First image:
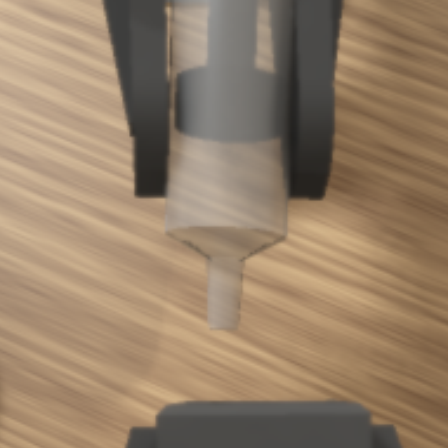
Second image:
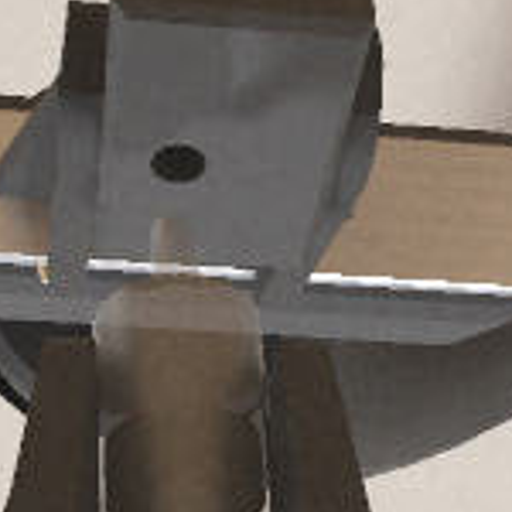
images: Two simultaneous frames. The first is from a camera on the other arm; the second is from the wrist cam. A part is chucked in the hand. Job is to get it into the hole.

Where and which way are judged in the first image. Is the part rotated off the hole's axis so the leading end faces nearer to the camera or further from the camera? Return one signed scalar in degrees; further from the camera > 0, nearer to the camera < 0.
0
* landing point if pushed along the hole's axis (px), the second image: (172, 156)
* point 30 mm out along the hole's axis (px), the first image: (227, 171)
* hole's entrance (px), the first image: (229, 402)
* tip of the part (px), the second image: (172, 227)
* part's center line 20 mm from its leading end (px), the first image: (227, 176)
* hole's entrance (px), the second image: (178, 164)
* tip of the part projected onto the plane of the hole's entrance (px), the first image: (224, 402)
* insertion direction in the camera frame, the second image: [0.00, -0.84, 0.54]
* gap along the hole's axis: 10 mm
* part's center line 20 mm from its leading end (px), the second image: (180, 391)
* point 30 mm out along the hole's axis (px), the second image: (178, 402)
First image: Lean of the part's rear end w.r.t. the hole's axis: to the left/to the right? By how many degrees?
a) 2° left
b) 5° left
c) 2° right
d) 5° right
c
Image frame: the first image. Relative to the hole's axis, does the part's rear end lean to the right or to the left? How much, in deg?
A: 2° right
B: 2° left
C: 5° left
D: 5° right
A
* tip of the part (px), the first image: (223, 329)
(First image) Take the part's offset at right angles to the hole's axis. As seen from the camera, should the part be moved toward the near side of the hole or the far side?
near
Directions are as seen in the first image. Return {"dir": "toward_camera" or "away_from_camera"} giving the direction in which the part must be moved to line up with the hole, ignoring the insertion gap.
{"dir": "toward_camera"}
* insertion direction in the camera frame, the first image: [0.01, 1.00, 0.08]
